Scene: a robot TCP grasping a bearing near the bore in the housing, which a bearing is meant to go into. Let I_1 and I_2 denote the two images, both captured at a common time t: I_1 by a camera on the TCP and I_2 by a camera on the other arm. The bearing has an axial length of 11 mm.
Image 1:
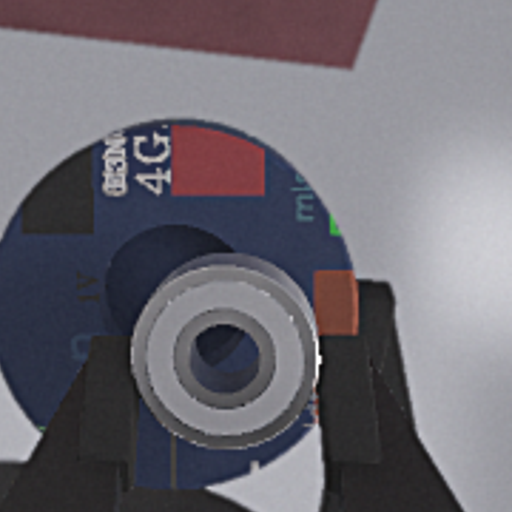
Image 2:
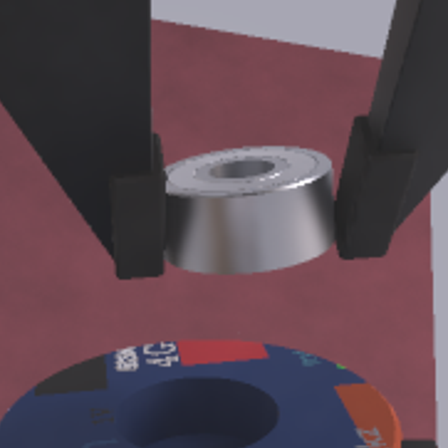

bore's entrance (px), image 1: (175, 300)
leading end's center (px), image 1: (228, 339)
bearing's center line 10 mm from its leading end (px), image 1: (224, 357)
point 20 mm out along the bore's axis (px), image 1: (169, 328)
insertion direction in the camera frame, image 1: [0.05, -0.13, 0.99]
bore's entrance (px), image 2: (196, 413)
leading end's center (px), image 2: (247, 242)
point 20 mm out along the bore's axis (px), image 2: (189, 291)
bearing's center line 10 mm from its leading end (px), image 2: (241, 173)
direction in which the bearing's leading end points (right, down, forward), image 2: [0.13, 0.91, 0.41]
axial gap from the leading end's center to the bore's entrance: 26.7 mm
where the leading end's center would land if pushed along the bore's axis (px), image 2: (251, 408)
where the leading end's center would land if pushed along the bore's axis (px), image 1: (228, 300)
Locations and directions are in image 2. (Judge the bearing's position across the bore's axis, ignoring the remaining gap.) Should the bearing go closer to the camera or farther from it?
Closer
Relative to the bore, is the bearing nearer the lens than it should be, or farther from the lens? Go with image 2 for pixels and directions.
Farther
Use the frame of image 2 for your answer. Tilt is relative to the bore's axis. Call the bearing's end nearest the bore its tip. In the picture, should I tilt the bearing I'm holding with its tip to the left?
Yes
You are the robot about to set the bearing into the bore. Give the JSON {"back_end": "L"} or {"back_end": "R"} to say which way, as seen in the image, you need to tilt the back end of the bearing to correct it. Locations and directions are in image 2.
{"back_end": "R"}
